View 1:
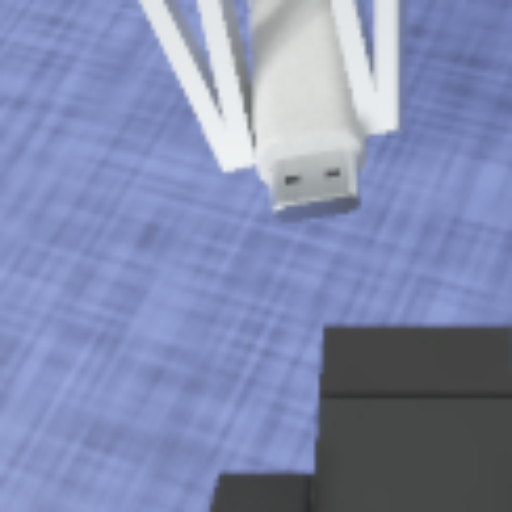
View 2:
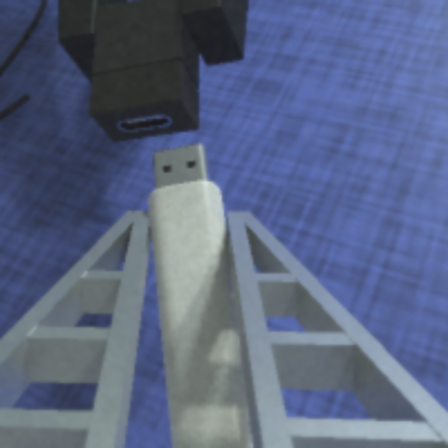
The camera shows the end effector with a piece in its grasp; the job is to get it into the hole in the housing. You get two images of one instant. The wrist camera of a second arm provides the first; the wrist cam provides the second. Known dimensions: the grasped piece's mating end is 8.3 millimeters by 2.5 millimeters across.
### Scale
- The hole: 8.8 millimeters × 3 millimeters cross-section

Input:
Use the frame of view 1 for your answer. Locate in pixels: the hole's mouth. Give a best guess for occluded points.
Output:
x=417, y=361
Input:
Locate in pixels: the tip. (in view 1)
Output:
x=317, y=209
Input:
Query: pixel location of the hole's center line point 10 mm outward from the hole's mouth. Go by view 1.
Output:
x=417, y=281
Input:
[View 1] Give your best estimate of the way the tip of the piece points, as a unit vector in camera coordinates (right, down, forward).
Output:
[0.12, 0.60, -0.79]
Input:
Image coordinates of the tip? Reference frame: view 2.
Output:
x=178, y=150
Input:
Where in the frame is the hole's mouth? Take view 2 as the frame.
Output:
x=144, y=123
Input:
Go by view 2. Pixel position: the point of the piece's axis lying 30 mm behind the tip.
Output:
x=204, y=354
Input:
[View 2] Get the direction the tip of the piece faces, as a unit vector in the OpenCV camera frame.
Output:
[-0.08, -0.87, 0.48]
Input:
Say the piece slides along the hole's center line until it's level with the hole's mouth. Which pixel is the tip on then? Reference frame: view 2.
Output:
x=179, y=89
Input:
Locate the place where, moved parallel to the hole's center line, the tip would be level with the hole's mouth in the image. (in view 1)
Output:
x=310, y=296
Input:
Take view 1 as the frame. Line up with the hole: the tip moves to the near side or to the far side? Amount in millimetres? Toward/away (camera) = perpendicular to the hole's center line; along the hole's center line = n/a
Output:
Far side, 8.0 mm
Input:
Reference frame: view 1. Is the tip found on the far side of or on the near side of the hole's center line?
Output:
Near side
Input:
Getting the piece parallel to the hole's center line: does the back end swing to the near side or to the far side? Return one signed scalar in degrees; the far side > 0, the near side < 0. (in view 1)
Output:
-3
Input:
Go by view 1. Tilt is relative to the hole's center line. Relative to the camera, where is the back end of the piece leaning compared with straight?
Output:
Away from the camera
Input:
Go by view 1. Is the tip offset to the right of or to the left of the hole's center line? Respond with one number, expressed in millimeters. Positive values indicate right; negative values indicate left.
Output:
-9.6
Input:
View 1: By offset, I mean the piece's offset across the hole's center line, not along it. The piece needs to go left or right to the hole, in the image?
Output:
Right
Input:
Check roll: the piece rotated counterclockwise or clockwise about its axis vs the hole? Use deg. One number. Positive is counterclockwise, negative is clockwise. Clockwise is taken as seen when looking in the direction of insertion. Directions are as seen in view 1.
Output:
-7
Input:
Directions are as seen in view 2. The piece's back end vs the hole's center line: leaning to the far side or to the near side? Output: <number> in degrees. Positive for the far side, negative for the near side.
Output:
0
